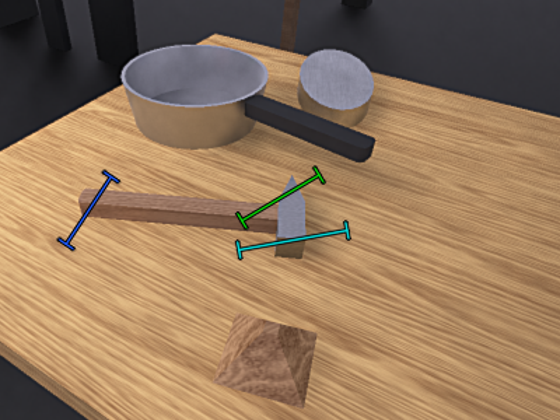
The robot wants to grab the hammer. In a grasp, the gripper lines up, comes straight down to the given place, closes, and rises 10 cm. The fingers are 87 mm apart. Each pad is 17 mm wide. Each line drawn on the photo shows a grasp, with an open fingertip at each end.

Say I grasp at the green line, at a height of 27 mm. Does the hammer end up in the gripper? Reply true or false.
false
